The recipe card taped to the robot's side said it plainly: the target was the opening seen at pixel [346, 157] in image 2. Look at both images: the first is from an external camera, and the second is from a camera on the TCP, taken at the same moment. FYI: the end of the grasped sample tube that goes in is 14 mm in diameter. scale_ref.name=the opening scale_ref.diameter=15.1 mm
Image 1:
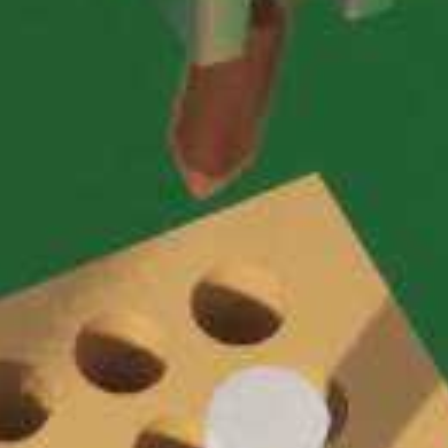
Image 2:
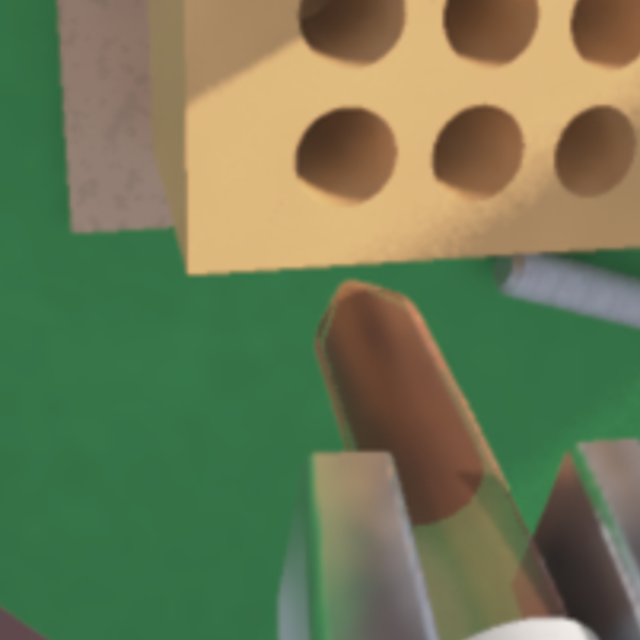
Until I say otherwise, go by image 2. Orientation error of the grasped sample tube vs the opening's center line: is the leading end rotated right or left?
right
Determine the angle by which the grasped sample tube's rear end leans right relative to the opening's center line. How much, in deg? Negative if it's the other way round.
-5
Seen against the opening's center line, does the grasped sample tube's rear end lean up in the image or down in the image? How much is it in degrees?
up, 1°
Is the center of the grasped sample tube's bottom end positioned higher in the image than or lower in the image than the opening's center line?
lower
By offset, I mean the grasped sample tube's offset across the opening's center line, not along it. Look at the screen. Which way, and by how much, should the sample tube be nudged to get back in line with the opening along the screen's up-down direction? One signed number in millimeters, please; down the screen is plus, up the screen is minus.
-16.4 mm
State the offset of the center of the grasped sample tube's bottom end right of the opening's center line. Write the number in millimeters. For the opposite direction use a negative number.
-0.5
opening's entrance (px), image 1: [238, 304]
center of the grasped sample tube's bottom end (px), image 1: [200, 188]
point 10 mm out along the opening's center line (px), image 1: [244, 268]
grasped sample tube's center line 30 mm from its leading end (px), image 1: [232, 67]
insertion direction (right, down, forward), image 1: [-0.01, 0.39, 0.92]
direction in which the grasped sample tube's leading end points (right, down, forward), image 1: [-0.09, 0.41, 0.91]
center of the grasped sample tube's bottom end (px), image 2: [349, 292]
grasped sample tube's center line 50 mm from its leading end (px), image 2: [449, 539]
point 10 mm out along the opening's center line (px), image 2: [368, 184]
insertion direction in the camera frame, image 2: [-0.09, -0.48, 0.87]
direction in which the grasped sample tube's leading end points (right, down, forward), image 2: [0.00, -0.47, 0.88]
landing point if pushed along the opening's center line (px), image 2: [333, 264]
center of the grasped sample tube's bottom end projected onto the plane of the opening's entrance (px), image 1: [196, 221]
